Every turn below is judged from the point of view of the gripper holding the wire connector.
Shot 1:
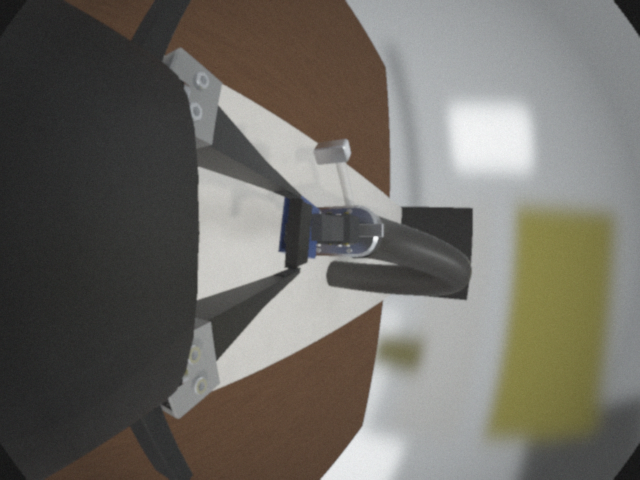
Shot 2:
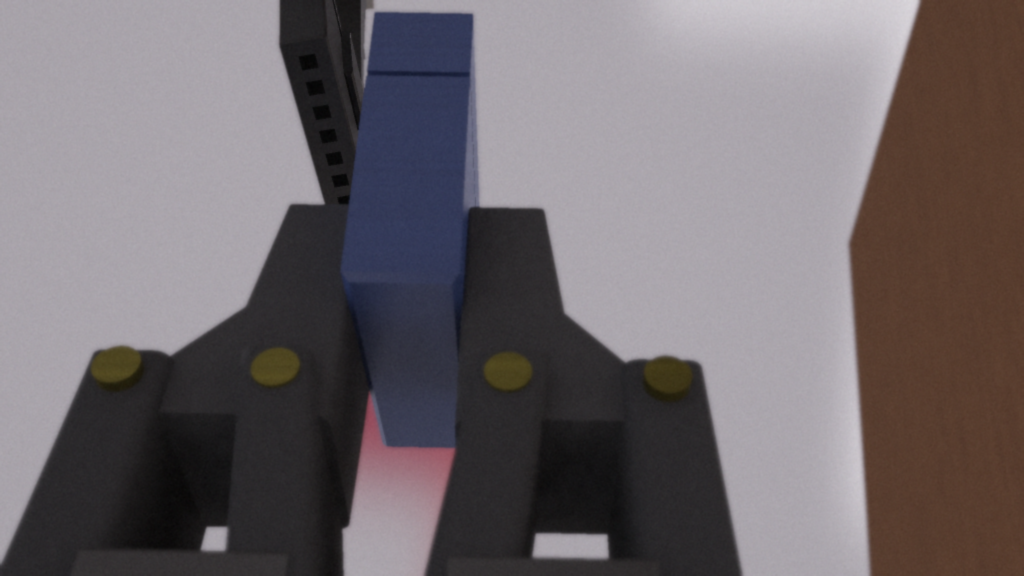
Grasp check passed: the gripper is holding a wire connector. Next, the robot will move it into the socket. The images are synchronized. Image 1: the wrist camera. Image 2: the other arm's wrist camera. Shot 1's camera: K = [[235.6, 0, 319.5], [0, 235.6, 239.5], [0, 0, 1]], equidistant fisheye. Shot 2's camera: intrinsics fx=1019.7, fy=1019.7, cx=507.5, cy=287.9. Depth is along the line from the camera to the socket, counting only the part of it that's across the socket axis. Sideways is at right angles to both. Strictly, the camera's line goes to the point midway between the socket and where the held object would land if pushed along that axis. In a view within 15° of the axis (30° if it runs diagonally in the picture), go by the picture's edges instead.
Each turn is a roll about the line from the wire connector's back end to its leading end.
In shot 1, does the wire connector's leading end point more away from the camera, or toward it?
Away

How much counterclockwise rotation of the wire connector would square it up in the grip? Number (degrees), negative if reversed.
5

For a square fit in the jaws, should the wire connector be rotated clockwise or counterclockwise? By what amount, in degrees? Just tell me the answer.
5° counterclockwise
